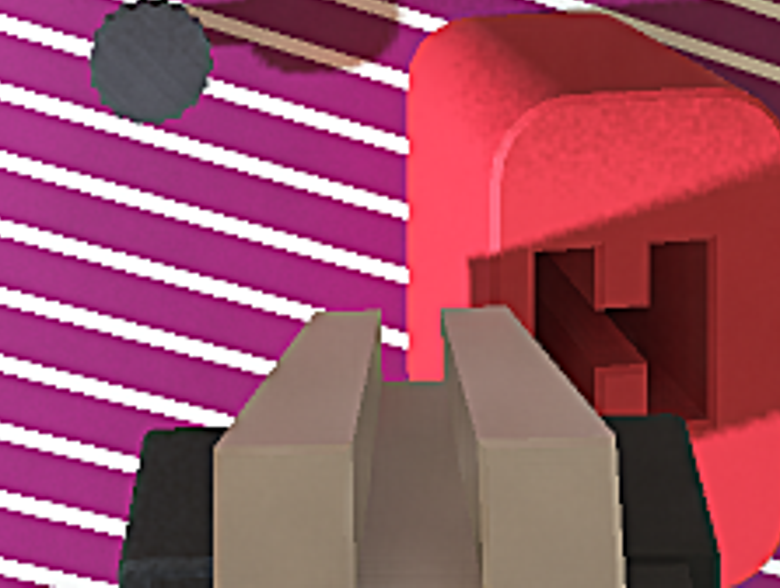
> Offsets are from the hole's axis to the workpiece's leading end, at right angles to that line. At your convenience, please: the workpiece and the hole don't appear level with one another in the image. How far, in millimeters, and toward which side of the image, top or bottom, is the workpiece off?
Toward the bottom, 4.1 mm
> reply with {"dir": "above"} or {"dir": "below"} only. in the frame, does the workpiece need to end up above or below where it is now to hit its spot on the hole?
{"dir": "above"}
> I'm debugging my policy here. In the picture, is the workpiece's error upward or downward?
Downward
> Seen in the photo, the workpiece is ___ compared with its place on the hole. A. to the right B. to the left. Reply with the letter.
B
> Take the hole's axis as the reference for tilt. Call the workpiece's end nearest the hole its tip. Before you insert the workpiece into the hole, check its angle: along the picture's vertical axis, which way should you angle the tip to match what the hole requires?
Up
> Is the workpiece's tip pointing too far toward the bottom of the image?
Yes
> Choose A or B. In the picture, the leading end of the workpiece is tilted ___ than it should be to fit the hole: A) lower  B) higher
A
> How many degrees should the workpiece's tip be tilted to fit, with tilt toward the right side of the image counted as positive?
-11°
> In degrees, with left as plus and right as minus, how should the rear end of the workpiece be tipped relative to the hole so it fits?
-11°
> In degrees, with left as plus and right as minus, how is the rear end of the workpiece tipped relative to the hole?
+11°
